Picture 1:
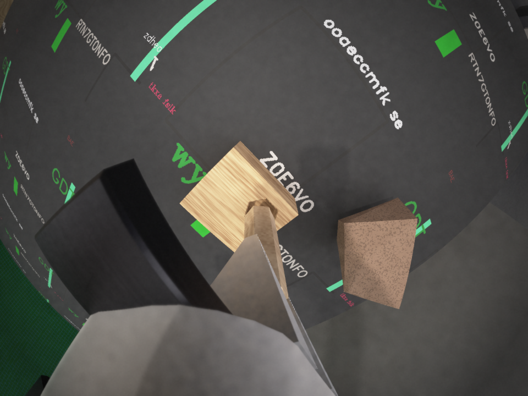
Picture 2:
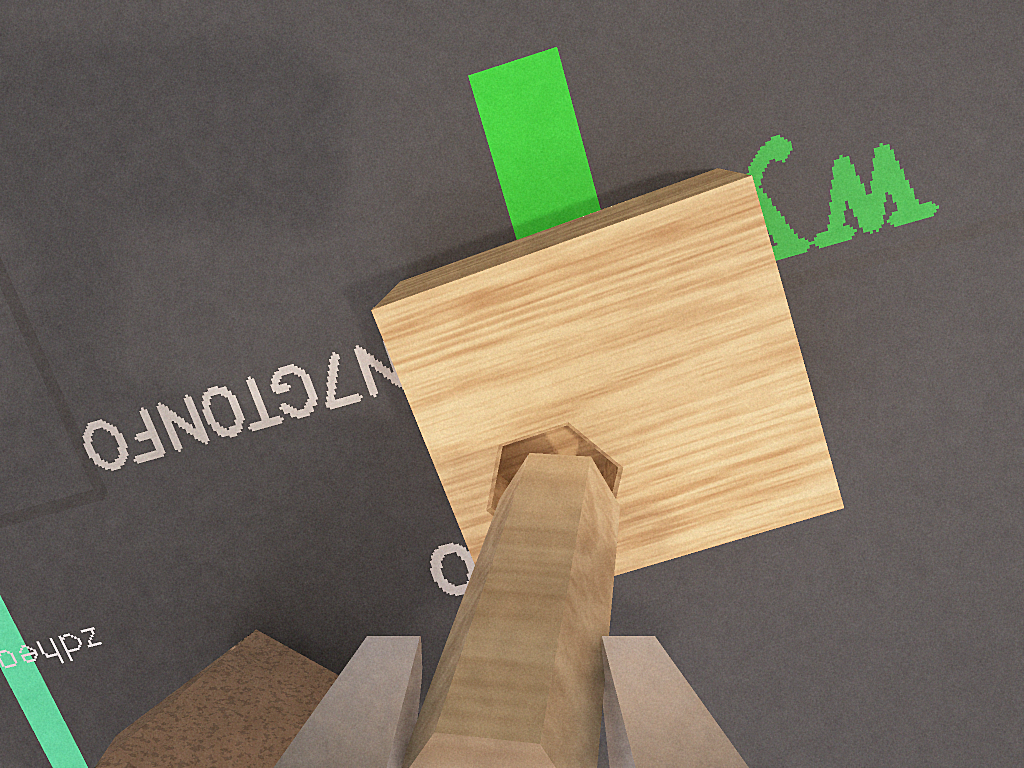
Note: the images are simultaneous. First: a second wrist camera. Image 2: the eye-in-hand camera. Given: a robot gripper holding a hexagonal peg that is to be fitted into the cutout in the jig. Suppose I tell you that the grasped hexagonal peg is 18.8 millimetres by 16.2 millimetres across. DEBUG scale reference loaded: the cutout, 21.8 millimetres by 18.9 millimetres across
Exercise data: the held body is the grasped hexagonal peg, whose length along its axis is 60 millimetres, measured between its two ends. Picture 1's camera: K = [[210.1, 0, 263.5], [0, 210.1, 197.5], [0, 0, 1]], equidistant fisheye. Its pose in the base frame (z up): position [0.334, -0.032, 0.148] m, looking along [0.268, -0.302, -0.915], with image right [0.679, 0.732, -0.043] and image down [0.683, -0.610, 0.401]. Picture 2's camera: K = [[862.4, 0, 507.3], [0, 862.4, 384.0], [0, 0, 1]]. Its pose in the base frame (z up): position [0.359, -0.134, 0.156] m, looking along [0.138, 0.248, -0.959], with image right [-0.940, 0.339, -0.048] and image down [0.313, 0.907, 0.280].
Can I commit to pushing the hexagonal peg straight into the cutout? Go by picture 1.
Not yet. Swing the hexagonal peg's rear end 6.4 degrees to the left and 4.0 degrees nearer to the camera, pivoting on its tip. Turn it 19.7 degrees anticlockwise, as seen from its rear end. Then slide it straight in.

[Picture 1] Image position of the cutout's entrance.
(261, 213)

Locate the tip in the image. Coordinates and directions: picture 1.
(259, 217)

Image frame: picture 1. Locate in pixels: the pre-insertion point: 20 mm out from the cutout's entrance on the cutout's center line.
(259, 230)

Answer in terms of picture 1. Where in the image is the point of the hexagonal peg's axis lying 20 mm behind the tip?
(261, 237)

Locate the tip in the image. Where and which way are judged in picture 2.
(559, 502)

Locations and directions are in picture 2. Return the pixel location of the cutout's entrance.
(554, 489)

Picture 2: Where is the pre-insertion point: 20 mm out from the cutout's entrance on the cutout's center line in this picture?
(554, 546)

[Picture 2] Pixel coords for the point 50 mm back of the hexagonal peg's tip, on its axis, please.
(506, 731)

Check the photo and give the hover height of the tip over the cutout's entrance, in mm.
5.8 mm

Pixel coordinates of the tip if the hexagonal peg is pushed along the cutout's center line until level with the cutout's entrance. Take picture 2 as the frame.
(559, 487)

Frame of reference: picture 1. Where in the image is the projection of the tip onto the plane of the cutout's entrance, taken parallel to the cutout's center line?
(260, 213)

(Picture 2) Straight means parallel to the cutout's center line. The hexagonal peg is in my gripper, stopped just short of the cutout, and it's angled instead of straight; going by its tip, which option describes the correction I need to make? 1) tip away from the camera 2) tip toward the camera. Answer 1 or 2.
1

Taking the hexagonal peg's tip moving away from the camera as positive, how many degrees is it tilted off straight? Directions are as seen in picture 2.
-3.4°
